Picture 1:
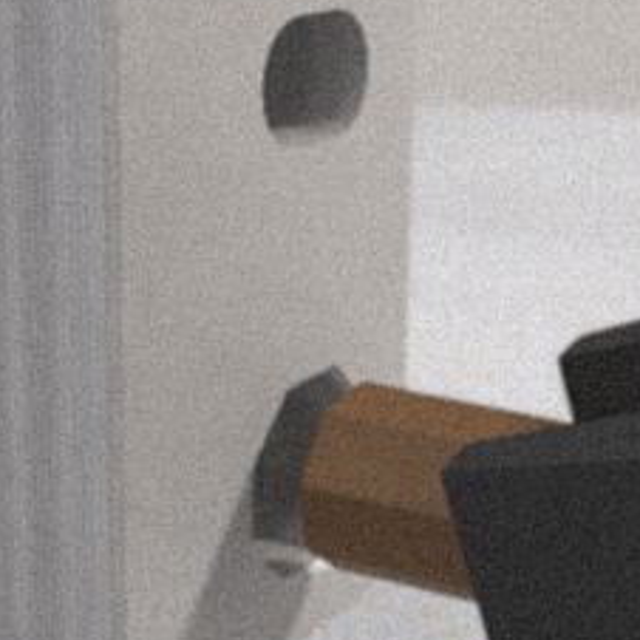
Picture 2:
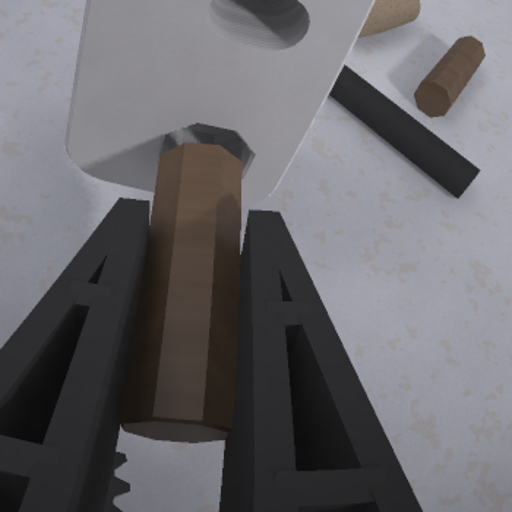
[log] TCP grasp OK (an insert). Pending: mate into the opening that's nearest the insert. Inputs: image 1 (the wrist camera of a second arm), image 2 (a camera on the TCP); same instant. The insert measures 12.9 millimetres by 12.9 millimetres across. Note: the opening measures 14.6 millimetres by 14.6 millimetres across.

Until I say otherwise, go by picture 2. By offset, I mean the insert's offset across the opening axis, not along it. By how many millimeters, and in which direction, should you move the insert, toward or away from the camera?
1.2 mm away from the camera
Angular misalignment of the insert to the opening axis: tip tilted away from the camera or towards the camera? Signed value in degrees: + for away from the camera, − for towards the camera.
-1
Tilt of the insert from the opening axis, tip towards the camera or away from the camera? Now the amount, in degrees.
Towards, 1 degree
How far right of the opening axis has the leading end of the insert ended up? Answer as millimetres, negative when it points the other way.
-0.5
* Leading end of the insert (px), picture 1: (344, 473)
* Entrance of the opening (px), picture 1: (312, 477)
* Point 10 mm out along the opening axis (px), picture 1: (431, 502)
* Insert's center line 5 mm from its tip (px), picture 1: (405, 487)
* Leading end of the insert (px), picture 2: (200, 167)
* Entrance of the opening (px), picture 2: (204, 157)
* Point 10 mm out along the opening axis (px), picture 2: (199, 205)
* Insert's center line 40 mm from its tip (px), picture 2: (177, 411)
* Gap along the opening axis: 3.2 mm
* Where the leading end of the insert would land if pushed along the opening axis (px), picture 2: (201, 152)
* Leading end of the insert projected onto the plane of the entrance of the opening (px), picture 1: (306, 465)
